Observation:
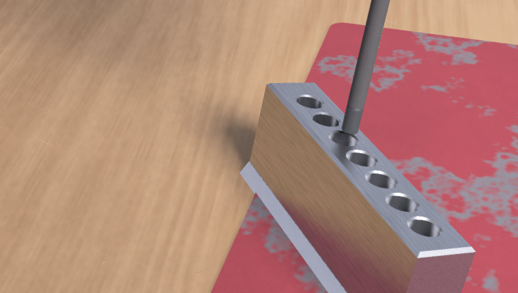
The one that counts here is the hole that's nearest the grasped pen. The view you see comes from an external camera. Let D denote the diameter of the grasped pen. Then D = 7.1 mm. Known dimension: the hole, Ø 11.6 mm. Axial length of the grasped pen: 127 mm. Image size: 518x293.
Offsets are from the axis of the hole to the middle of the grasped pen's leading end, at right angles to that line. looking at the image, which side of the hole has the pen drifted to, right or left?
right
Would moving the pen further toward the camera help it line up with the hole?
Yes
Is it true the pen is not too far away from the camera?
No
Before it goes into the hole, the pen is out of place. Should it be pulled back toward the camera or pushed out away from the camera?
Pulled back
